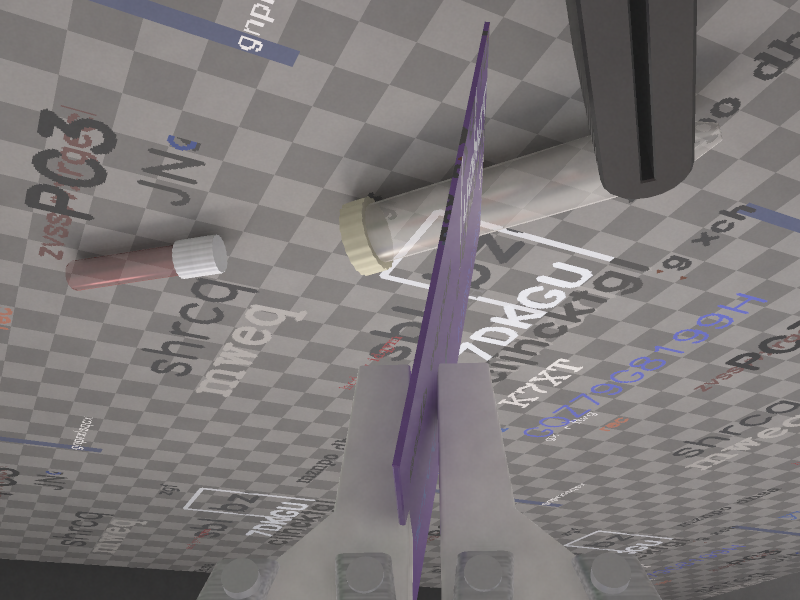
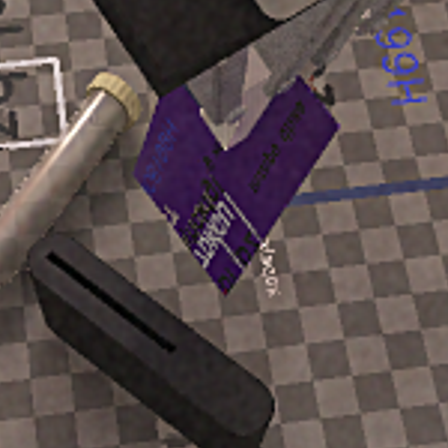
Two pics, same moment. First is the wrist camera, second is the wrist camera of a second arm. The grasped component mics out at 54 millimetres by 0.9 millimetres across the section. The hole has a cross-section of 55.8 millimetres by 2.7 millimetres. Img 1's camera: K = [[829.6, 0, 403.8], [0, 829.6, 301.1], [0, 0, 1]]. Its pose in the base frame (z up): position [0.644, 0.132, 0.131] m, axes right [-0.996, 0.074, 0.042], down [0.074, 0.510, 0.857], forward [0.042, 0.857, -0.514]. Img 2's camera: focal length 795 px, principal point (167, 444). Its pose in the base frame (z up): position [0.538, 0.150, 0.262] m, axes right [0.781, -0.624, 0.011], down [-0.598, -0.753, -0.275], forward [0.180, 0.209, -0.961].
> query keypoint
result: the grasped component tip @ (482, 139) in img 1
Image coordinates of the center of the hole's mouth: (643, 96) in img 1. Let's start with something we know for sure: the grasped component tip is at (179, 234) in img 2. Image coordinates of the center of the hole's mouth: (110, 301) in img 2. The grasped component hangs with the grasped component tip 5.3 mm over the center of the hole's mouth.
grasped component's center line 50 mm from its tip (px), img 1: (444, 342)
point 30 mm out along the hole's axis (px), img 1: (675, 217)
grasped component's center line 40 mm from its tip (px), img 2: (214, 161)
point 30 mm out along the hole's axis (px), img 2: (104, 257)
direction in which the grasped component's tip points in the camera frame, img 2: [-0.25, 0.30, 0.92]
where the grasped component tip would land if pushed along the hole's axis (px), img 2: (178, 242)
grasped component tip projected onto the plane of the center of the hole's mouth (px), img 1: (479, 119)
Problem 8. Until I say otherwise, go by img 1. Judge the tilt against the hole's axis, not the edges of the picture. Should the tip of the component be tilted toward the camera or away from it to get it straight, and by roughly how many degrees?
Toward the camera, 9°
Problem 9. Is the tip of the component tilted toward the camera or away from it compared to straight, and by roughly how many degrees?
Away from the camera, 9°
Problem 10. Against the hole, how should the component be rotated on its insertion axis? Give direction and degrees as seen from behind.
Anticlockwise 13°
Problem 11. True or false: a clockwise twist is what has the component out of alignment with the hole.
True
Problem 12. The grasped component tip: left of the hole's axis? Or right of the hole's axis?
left
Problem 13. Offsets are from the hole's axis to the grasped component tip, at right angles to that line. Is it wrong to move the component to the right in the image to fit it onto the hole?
No
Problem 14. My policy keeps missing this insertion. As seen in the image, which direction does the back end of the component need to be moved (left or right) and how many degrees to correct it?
Right, 11 degrees
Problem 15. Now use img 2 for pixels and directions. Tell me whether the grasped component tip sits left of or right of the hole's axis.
right
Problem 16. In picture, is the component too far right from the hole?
Yes
